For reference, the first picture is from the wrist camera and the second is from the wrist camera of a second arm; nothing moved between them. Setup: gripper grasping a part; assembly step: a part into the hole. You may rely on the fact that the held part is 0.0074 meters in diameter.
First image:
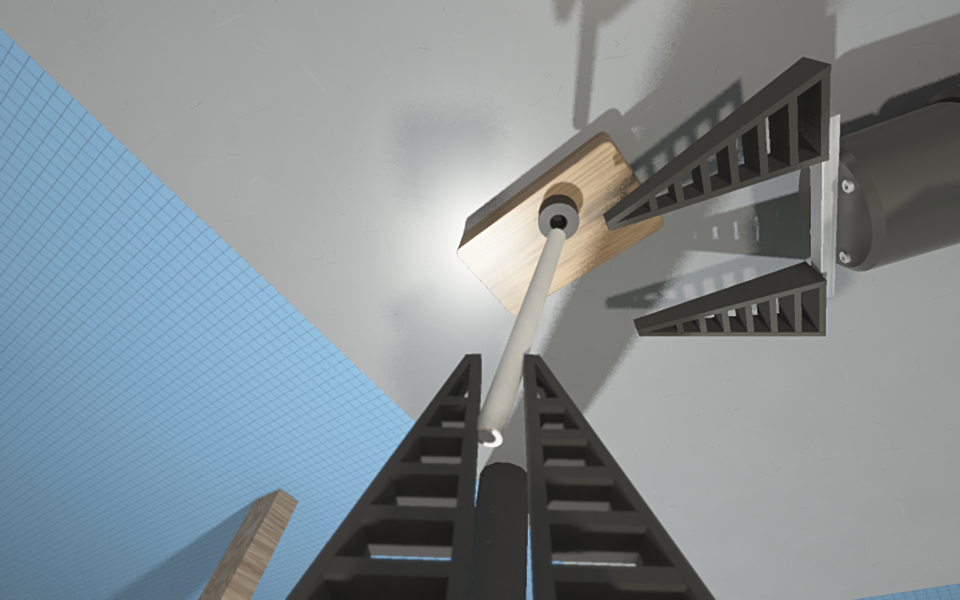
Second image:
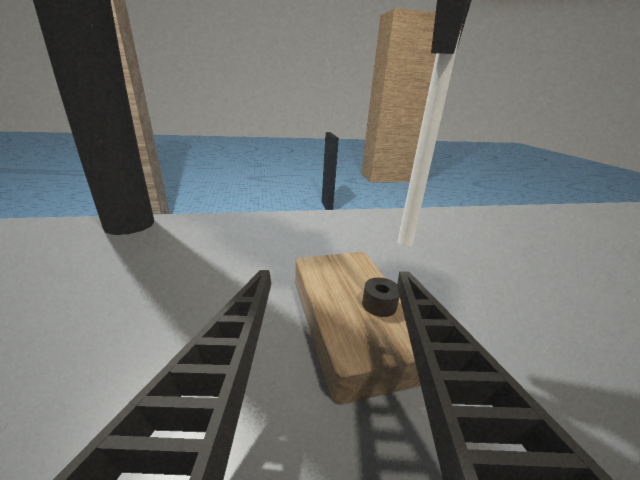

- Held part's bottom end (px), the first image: (556, 236)
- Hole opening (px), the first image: (558, 222)
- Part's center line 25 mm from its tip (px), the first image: (547, 264)
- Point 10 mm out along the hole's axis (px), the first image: (559, 231)
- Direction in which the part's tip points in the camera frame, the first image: [0.28, -0.55, 0.78]
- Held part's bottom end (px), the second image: (404, 243)
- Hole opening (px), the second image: (382, 287)
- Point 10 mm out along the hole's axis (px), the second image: (385, 273)
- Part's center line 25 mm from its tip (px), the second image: (415, 194)
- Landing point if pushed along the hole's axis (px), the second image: (394, 289)
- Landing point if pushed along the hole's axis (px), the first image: (555, 210)
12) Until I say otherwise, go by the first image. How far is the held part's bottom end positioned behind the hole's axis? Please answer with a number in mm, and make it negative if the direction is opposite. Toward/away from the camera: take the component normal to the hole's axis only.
-6.6
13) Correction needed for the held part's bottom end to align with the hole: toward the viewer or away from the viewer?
Away
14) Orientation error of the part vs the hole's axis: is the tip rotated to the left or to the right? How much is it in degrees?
Right, 10°
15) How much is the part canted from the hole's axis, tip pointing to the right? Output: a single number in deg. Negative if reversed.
10
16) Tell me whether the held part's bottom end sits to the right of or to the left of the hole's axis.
Left
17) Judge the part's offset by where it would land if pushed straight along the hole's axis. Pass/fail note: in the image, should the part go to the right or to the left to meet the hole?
To the right
